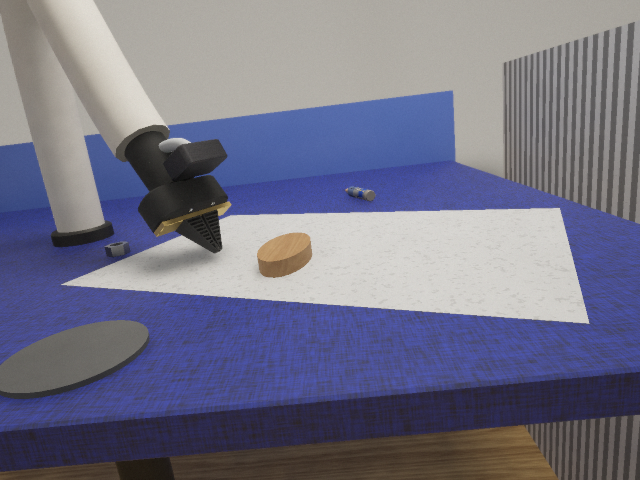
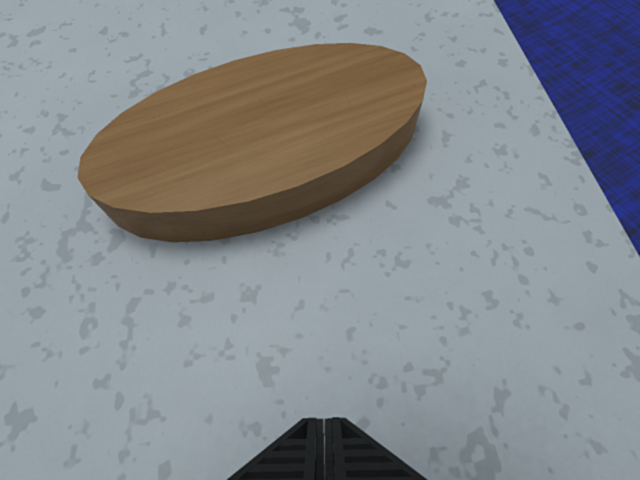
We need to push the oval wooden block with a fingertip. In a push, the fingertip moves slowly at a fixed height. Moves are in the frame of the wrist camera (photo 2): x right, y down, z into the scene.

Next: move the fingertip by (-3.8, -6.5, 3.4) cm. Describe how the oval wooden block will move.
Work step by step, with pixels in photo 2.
The push goes from (324, 431) to (194, 157).
In photo 2, it goes mostly up.
The center of mass is at (266, 136). Projected to the push's height, it's at (265, 131).
The push's line passes left of the center of mass.
Pushing up, left of the center of mass, turns it clockwise.
Answer: It slides, and turns clockwise by about 25° (seen from above).

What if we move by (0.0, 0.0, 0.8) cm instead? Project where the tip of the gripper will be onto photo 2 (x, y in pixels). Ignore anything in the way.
(322, 413)

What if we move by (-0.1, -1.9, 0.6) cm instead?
(320, 333)
